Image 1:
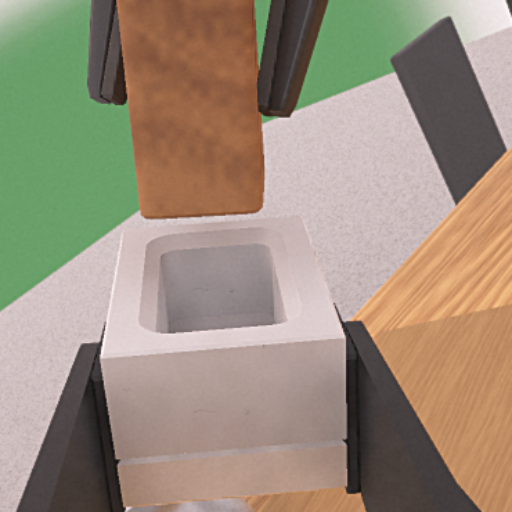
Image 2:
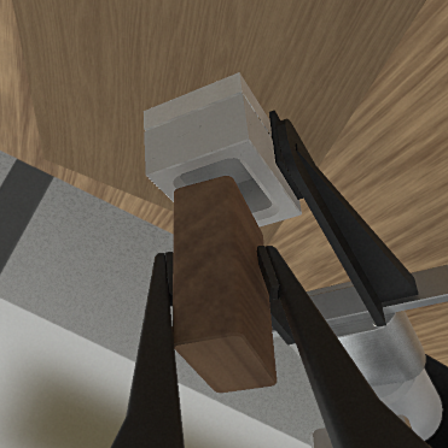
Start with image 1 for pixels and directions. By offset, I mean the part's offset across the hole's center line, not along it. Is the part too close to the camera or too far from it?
Too far
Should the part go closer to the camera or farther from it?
Closer
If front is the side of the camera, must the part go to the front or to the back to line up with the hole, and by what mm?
To the front, 7.3 mm.
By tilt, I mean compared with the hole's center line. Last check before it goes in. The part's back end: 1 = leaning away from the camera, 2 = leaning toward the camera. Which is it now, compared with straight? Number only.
1
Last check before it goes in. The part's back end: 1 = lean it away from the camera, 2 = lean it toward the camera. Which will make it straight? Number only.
2
